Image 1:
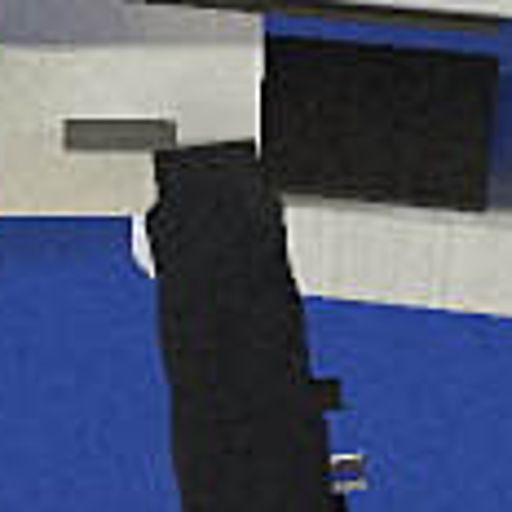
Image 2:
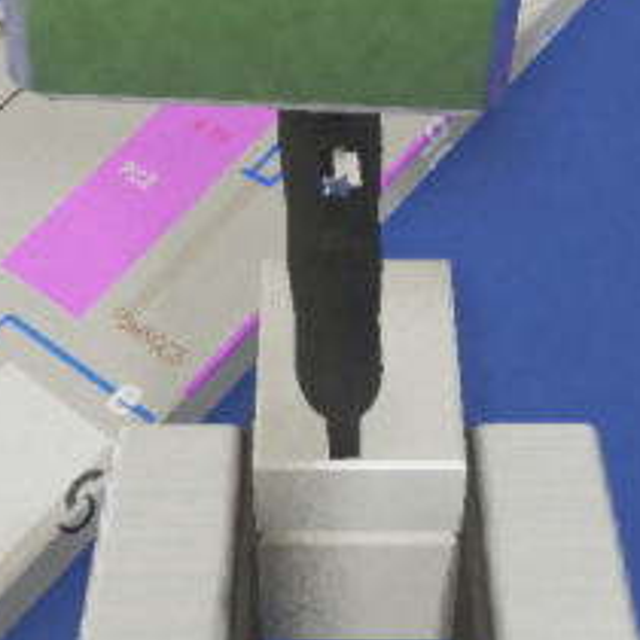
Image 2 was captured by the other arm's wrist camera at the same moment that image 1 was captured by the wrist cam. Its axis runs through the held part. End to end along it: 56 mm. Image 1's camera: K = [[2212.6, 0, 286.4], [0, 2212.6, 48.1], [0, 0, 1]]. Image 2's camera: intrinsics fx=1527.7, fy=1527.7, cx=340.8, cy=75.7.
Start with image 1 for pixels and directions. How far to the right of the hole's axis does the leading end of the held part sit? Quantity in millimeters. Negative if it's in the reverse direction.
6.2

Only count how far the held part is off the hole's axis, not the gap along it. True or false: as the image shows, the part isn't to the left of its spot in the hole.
True

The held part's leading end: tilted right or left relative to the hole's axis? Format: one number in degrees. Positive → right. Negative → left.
-6

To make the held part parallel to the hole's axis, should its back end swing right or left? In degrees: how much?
left, 6°

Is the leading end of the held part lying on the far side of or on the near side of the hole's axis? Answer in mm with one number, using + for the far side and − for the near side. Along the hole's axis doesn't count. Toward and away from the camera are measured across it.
1.1

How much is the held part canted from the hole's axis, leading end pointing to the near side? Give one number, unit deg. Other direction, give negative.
1

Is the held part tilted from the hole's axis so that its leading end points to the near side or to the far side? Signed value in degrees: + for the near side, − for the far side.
1
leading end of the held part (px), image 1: x=205, y=156
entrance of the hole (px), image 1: x=119, y=136
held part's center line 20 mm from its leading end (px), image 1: x=234, y=344
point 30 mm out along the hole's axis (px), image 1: x=99, y=426
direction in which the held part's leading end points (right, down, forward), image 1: [-0.12, -0.56, 0.82]
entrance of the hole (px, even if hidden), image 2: x=357, y=354
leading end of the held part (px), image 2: x=340, y=415
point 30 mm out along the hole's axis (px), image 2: x=362, y=35
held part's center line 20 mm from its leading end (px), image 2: x=333, y=238
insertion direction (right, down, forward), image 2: [0.00, 0.77, 0.63]
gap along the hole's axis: 0.5 mm
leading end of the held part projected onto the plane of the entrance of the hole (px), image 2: x=340, y=420
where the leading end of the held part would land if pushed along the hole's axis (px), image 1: x=205, y=152

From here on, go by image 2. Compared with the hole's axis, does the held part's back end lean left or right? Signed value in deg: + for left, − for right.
1

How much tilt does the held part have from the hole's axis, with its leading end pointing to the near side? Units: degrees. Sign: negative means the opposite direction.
-6

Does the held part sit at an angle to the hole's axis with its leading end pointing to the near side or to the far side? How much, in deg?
far side, 6°

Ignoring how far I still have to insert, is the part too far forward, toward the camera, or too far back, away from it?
It's too far forward.
